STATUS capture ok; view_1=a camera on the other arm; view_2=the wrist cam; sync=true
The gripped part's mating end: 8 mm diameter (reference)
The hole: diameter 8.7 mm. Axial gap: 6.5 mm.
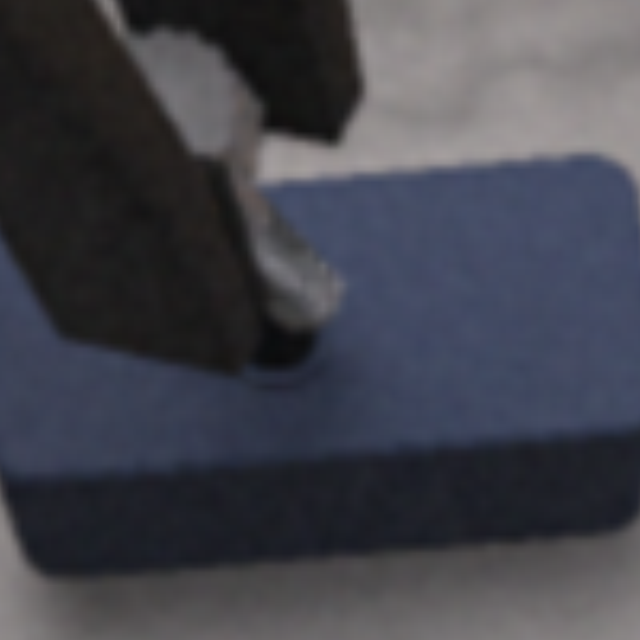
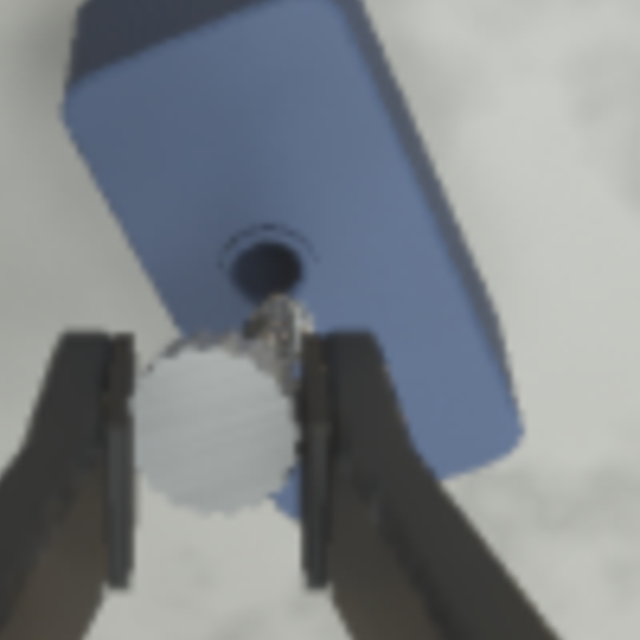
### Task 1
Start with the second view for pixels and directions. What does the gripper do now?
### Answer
Swing the gripped part's back end 12 degrees right and 17 degrees away from the camera, pivoting on its tip. Move the gripped part 1.6 mm left and 3.7 mm toward the camera. Then guide it straight in.
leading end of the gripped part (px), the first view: (309, 299)
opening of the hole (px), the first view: (275, 335)
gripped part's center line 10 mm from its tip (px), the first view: (272, 261)
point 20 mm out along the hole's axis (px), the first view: (265, 233)
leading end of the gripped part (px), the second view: (282, 325)
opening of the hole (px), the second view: (267, 273)
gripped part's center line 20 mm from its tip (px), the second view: (250, 373)
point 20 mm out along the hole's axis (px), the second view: (271, 362)
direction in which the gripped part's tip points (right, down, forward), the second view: [0.22, -0.34, 0.91]
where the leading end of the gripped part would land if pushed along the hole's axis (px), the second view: (281, 297)
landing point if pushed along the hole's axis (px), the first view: (311, 331)
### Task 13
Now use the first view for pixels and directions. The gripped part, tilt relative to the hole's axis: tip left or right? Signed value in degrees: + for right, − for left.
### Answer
20
